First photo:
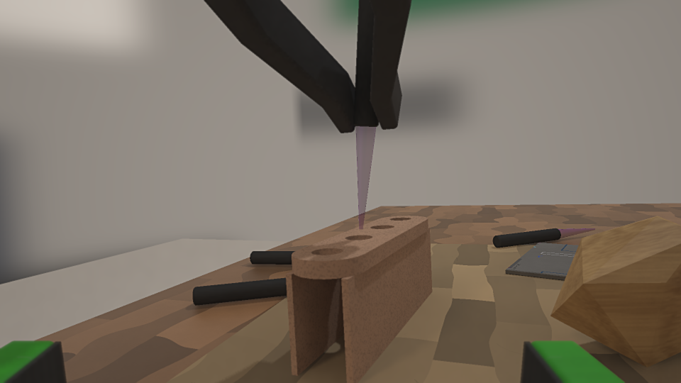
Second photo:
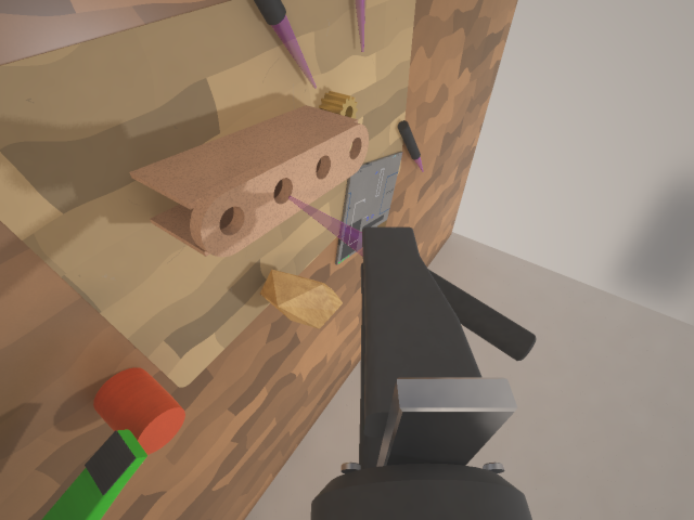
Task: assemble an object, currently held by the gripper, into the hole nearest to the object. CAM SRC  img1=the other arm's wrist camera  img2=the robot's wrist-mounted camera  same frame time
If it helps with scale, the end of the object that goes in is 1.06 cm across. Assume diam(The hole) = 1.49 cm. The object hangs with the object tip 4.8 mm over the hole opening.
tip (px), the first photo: (361, 228)
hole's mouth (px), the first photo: (358, 237)
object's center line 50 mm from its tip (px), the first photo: (365, 134)
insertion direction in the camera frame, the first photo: [0.05, 1.00, 0.06]
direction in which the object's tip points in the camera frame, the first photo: [-0.04, 0.99, 0.17]
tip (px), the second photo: (289, 197)
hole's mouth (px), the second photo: (283, 191)
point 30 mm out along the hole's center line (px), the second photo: (327, 210)
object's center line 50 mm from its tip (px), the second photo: (362, 244)
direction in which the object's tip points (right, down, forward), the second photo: [-0.78, -0.52, 0.35]
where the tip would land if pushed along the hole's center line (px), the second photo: (283, 194)
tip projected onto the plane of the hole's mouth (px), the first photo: (361, 237)
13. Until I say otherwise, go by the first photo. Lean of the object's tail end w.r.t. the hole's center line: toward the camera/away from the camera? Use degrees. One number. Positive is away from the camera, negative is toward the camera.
-5.8
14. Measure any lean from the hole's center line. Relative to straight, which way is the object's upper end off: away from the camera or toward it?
Its upper end is off toward the camera.
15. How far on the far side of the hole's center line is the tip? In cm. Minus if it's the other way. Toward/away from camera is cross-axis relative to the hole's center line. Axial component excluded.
-0.13
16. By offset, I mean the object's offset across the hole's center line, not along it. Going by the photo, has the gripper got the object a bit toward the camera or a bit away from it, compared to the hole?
A bit toward the camera, 1.3 mm.
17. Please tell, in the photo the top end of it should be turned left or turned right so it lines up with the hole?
left
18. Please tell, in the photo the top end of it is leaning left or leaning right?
right
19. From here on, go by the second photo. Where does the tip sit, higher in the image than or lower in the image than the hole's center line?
lower
